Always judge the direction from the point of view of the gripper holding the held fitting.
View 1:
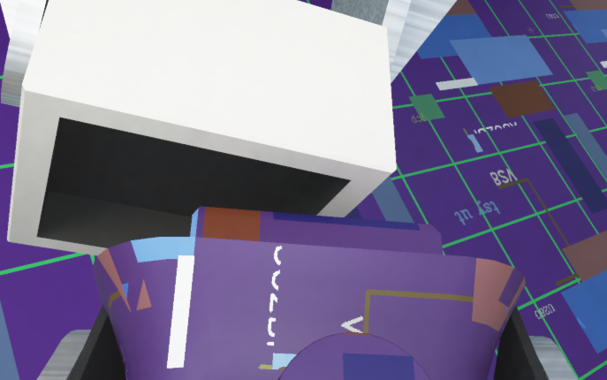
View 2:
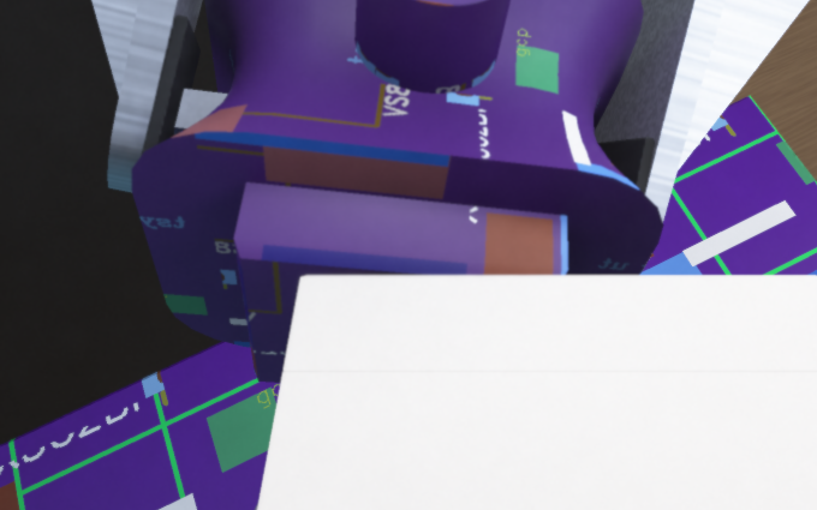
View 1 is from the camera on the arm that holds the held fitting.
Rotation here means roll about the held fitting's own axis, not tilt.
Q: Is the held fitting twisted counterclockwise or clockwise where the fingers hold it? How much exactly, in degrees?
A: Clockwise, 10 degrees
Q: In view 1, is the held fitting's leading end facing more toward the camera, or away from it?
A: Away
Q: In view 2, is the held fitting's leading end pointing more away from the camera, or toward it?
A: Toward
